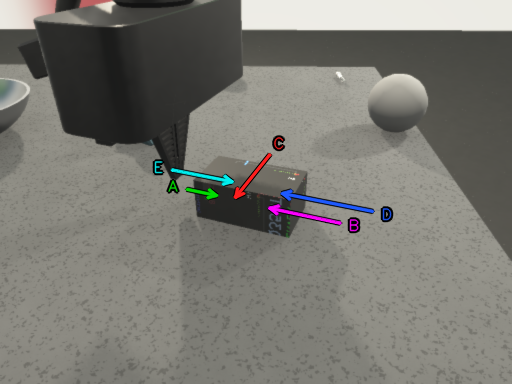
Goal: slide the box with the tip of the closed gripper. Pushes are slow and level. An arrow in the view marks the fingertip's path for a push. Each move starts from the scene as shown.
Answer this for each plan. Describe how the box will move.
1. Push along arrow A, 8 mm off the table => It slides along with almost no turn.
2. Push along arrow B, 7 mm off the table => It slides along with almost no turn.
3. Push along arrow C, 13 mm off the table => It slides, and turns counterclockwise by about 35° (seen from above).
